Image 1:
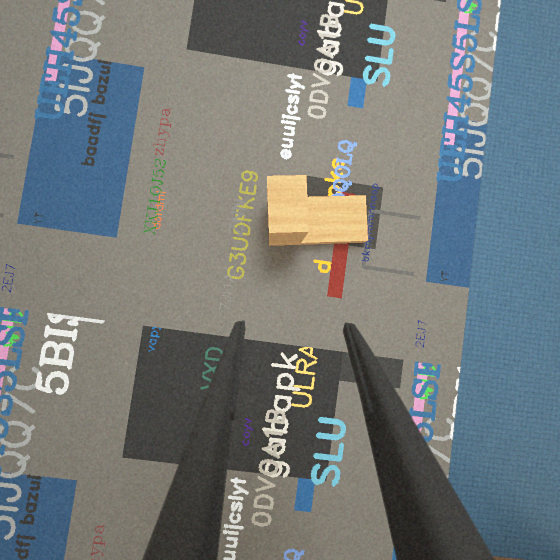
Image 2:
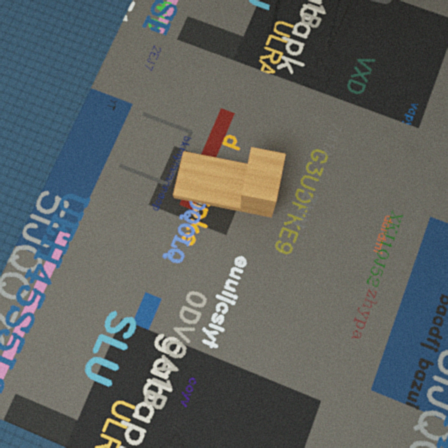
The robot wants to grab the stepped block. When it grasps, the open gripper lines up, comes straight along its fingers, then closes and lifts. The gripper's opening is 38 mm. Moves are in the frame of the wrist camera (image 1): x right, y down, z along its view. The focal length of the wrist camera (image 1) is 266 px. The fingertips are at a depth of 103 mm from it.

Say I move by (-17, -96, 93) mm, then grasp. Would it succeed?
No.

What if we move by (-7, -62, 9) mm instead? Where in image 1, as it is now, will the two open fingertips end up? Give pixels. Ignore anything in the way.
(230, 172) and (320, 175)

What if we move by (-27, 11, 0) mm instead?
(174, 353) and (273, 354)

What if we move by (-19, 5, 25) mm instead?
(211, 325) and (291, 327)

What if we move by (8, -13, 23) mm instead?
(269, 288) and (349, 290)
